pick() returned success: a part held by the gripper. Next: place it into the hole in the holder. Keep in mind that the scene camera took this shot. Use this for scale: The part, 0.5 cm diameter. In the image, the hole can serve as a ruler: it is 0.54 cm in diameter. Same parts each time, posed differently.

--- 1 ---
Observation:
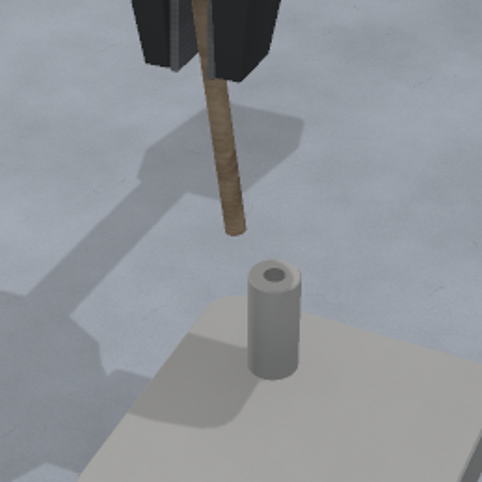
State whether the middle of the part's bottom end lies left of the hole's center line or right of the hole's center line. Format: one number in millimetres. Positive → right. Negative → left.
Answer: -9
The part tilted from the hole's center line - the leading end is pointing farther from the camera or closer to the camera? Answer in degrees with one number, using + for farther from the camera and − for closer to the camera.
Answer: -2
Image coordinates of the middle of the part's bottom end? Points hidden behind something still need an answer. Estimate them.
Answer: x=235, y=230
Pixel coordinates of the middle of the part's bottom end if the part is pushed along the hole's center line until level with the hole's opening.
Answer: x=235, y=269
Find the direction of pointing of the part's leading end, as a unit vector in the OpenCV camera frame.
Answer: [0.14, 0.76, 0.63]

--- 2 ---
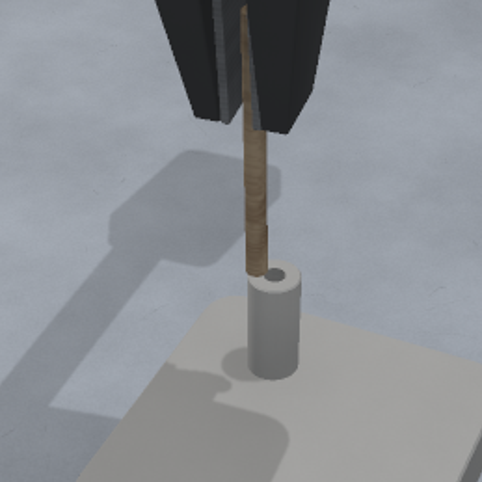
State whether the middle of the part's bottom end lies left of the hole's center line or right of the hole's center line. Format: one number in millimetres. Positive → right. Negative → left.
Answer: -4
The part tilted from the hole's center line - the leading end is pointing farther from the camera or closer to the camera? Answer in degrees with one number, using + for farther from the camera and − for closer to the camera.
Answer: 0
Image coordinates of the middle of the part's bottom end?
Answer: x=256, y=270
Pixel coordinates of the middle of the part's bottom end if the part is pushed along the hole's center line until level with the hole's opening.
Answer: x=256, y=295
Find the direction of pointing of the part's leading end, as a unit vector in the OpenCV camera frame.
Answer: [0.05, 0.74, 0.67]
